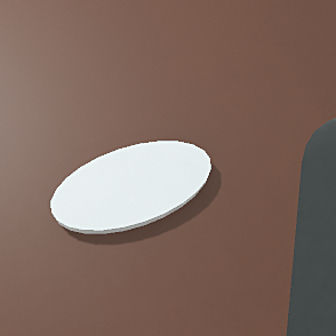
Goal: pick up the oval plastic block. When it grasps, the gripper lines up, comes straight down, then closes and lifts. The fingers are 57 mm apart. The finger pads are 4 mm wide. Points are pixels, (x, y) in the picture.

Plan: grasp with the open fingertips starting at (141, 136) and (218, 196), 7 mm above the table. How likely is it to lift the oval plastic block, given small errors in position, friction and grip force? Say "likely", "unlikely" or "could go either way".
could go either way
